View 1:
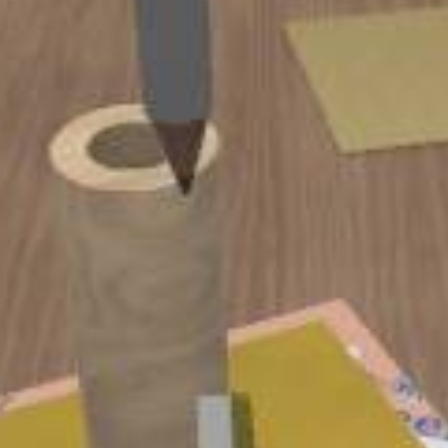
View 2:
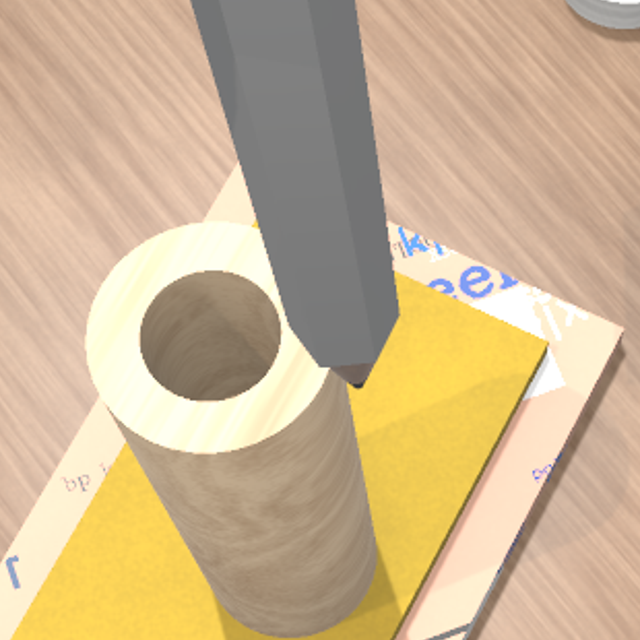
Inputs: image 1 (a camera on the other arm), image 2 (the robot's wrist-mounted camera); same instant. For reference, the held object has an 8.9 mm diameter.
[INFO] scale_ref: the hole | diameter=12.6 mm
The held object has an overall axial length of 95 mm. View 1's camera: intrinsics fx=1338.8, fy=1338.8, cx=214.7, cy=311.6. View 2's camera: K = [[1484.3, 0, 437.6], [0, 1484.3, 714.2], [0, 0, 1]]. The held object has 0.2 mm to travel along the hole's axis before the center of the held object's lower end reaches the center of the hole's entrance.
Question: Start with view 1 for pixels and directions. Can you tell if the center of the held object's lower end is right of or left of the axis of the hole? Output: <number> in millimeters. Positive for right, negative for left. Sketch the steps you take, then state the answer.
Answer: Leading end at (185, 193), hole at (134, 145)
Gap along the axis ≈ 0.2 mm
Pushed straight in, it lands at (185, 194)
Its miss has a component of 47.6 px right
Scale that way ≈ 7.88 px/mm
Offset = 47.6 / 7.88 = 6.0 mm
So: 6.0

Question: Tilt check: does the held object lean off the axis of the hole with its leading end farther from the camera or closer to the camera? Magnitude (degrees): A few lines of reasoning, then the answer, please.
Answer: Leading end at (185, 193)
20 mm back along its center line: (174, 44)
If it were straight, that would be at (177, 45)
The difference has a component of 1.4 px farther from the camera
At about 3.97 px/mm, that's 1.4 / 3.97 = 0.4 mm
Its rear end leans asin(0.4 / 20) = 1° that way, so its leading end points closer to the camera
So: closer, 1°

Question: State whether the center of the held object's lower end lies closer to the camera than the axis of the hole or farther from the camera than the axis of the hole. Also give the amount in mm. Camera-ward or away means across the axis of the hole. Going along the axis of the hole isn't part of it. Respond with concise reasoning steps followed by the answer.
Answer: View 1: leading end at (185, 193), hole at (134, 145)
View 2: leading end at (358, 384), hole at (210, 335)
Let g be the gap along the axis, d the offset away from view 1's camera, and s the offset to the right in view 1
s ≈ 6.0 mm
In view 1 it looks -6.3 mm out along the axis: 0.86 g + 0.51 d - 0.01 s = -6.3
In view 2 it looks -8.0 mm out along the axis: 0.47 g + 0.81 d + 0.36 s = -8.0
Solving: g = 0.3 mm, d = -12.7 mm
So: closer, 12.7 mm
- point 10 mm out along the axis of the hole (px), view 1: (128, 76)
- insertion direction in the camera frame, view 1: [0.04, 0.79, 0.61]
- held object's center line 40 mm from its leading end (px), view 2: (296, 103)
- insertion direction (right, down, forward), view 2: [0.02, 0.21, 0.98]
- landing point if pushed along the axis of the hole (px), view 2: (358, 385)

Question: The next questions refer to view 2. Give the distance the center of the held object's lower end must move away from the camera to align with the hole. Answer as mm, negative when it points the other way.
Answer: 8.2

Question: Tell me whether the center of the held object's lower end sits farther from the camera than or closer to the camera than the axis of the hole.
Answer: closer
